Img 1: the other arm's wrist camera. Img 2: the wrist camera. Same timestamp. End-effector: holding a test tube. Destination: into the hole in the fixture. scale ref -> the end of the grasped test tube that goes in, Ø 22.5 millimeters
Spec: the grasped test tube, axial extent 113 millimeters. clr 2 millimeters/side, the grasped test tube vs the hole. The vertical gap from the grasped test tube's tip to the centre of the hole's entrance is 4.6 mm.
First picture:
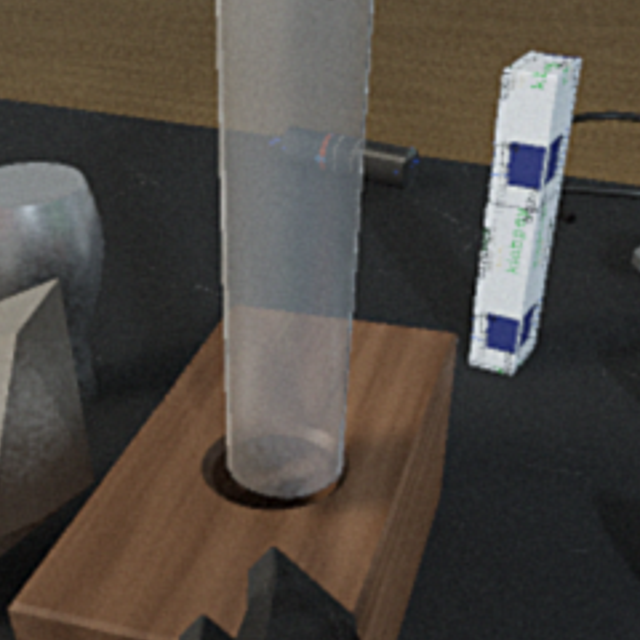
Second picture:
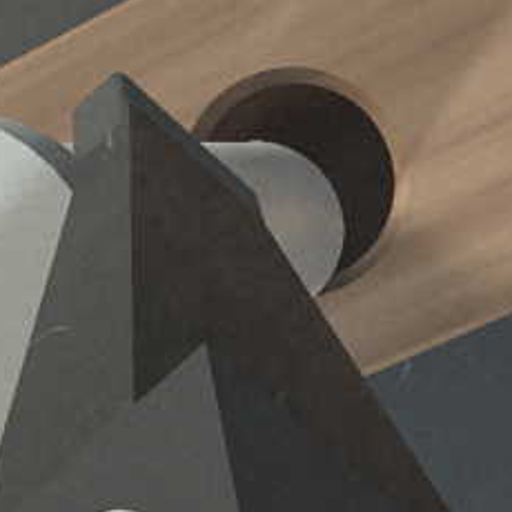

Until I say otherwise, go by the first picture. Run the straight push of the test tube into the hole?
Not yet. Move the test tube 0.002 m to the left and 0.007 m further from the camera. Then guide it straight in.
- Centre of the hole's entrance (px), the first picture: [275, 463]
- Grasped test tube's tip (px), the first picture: [285, 465]
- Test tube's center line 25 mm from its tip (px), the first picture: [287, 354]
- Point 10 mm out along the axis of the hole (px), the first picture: [274, 423]
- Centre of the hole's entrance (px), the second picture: [291, 182]
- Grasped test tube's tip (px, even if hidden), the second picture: [257, 228]
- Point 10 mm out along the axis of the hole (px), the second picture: [275, 181]
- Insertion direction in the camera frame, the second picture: [0.35, 0.06, 0.94]
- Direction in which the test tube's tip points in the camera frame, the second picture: [0.33, 0.03, 0.94]
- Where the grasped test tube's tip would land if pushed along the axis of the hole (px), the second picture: [265, 227]
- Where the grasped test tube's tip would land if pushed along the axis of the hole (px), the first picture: [285, 483]
